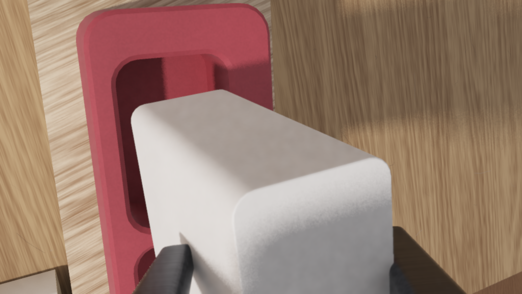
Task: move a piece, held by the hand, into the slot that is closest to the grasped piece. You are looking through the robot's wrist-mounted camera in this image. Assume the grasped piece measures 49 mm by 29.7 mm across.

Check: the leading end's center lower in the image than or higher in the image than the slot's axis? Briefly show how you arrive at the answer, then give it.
Leading end at (194, 179), slot at (180, 143)
Gap along the axis ≈ 22.8 mm
Pushed straight in, it lands at (175, 160)
Its miss has a component of 16.0 px toward the bottom of the picture
Scale that way ≈ 2.99 px/mm
Offset = 16.0 / 2.99 = 5.4 mm
Answer: lower
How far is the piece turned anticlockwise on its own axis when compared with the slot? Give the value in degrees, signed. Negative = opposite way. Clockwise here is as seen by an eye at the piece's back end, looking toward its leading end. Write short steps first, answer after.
Across its leading end, its midline runs from (143, 192) to (241, 167)
Matched to the slot, that would run from (143, 188) to (242, 170)
So it's rolled about 4° anticlockwise
Answer: 4
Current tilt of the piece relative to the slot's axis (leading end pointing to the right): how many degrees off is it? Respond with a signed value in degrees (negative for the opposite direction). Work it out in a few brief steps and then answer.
Leading end at (194, 179)
50 mm back along its center line: (269, 251)
If it were straight, that would be at (259, 246)
The difference has a component of 10.9 px to the right
At about 4.52 px/mm, that's 10.9 / 4.52 = 2.4 mm
Its back end leans asin(2.4 / 50) = 3° that way, so its leading end points to the left
Answer: -3
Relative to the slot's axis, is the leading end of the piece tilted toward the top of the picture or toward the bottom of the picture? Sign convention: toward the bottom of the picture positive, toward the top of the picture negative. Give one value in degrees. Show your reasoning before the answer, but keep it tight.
Leading end at (194, 179)
50 mm back along its center line: (269, 251)
If it were straight, that would be at (259, 246)
The difference has a component of 6.8 px toward the bottom of the picture
At about 4.47 px/mm, that's 6.8 / 4.47 = 1.5 mm
Its back end leans asin(1.5 / 50) = 2° that way, so its leading end points toward the top of the picture
Answer: -2
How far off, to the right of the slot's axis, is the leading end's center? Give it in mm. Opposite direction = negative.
-1.9
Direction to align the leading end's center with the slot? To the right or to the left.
right
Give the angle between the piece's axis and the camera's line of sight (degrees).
26 degrees
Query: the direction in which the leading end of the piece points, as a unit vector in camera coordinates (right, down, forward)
[-0.42, -0.25, 0.87]
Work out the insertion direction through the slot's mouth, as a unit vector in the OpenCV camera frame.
[-0.37, -0.22, 0.90]
